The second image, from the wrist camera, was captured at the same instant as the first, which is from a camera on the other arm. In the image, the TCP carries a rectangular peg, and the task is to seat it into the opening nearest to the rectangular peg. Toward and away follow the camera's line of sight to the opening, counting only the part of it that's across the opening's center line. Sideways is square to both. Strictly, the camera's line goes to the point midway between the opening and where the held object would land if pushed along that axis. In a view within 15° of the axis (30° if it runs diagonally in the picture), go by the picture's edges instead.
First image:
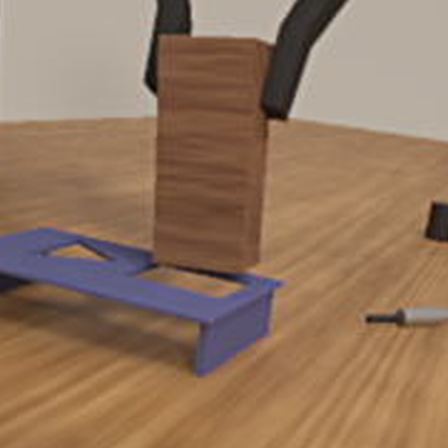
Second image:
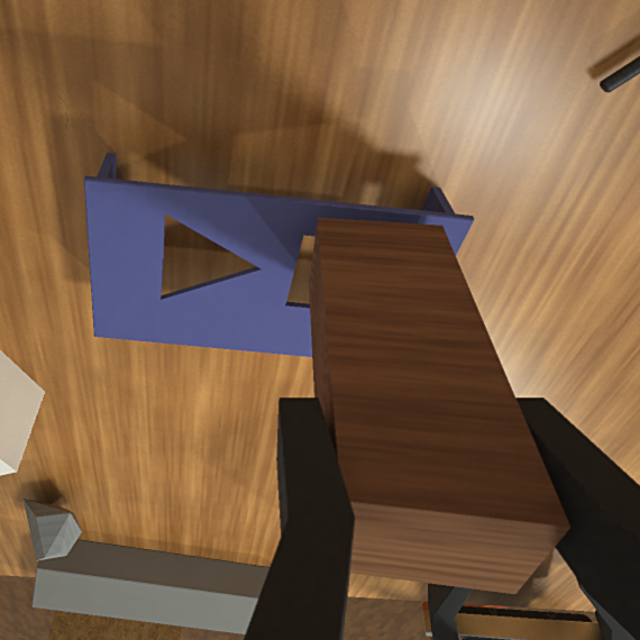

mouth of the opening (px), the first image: [189, 278]
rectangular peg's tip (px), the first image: [207, 263]
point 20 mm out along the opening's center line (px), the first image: [194, 225]
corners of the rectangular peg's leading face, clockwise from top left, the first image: [152, 263], [177, 254], [259, 263], [240, 274]
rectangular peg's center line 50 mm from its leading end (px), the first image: [213, 129]
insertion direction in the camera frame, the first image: [-0.12, 0.92, 0.38]
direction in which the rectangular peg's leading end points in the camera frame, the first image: [-0.05, 0.94, 0.33]
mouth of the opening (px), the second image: [355, 278]
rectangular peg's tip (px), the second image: [371, 256]
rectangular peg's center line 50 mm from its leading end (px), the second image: [401, 399]
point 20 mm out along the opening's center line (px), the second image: [367, 326]
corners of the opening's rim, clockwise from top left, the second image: [303, 235], [433, 248], [401, 317], [285, 305]
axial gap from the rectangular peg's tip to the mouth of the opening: 3.7 mm
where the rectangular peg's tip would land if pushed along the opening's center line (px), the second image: [369, 248]
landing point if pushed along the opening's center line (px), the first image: [206, 272]
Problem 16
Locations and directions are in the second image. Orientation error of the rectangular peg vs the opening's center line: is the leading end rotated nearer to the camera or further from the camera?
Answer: further
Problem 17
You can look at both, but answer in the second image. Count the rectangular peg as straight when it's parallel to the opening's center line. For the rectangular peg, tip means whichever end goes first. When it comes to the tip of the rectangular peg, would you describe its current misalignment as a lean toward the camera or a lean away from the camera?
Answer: Away
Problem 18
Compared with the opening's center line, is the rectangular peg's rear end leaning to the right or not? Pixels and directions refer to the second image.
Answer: no
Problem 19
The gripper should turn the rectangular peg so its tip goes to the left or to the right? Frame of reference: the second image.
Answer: So the tip goes to the left.
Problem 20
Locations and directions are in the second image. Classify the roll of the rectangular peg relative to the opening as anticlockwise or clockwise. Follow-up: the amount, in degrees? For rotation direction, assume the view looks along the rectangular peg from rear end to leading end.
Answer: anticlockwise, 6.0°
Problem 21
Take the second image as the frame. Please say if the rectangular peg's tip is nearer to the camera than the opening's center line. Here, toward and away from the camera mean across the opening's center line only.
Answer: yes
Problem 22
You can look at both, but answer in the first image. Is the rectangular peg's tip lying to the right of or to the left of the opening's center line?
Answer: right
